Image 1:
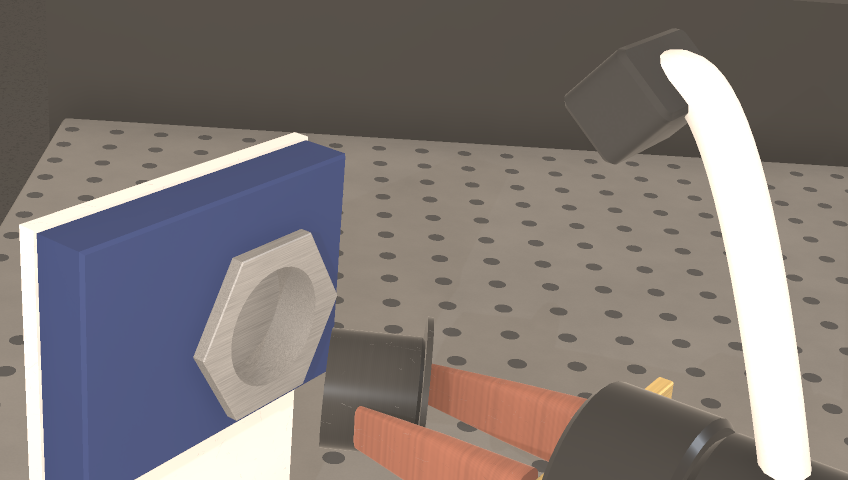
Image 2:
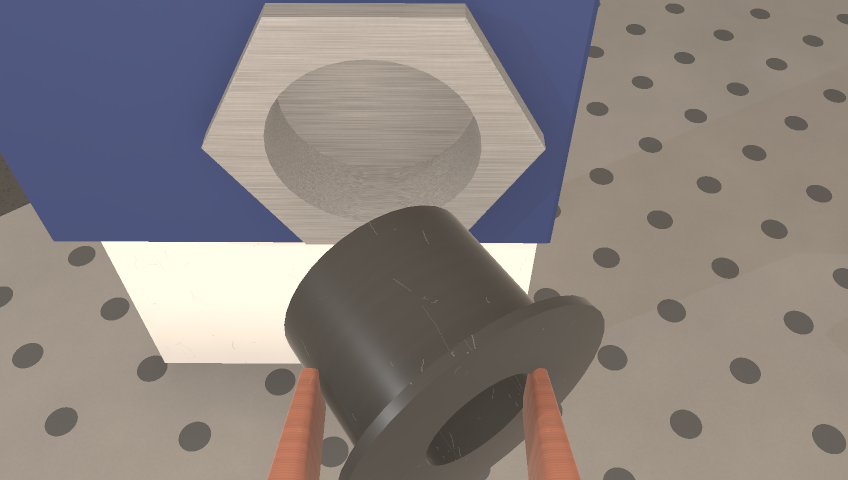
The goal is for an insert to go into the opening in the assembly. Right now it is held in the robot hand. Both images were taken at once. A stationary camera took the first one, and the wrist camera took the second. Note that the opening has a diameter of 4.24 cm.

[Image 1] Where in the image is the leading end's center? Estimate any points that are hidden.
(326, 387)
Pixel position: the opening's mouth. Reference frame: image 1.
(274, 326)
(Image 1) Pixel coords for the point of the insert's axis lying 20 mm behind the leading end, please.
(386, 393)
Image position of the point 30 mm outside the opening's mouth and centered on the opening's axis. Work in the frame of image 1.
(344, 357)
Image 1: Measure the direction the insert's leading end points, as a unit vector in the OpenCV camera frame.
[-0.99, -0.11, -0.03]
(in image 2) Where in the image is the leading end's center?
(378, 286)
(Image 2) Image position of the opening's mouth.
(373, 150)
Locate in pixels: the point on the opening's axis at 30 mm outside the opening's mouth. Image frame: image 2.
(364, 271)
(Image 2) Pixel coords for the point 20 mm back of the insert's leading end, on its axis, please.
(437, 363)
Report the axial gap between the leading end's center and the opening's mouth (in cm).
2.2
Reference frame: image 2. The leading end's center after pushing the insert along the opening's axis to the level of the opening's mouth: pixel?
(383, 202)
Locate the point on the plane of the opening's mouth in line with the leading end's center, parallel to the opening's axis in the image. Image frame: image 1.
(275, 364)
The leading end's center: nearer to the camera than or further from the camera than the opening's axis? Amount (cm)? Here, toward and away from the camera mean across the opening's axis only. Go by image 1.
1.0 cm further
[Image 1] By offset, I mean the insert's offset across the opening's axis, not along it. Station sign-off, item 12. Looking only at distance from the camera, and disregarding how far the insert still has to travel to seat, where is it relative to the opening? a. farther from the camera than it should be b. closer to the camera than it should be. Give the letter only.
a
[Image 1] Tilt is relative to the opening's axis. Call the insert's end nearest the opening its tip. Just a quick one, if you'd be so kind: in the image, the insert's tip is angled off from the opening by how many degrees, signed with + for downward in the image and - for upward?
+18°
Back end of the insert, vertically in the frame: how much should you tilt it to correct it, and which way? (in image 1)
18°, down
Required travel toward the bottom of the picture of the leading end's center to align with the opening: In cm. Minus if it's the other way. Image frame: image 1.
-1.1
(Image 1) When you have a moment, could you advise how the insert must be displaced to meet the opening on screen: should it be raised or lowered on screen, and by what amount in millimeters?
Raised, 11 mm
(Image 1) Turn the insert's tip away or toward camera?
away
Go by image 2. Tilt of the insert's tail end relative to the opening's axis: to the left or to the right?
right
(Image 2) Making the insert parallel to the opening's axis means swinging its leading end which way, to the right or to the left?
right
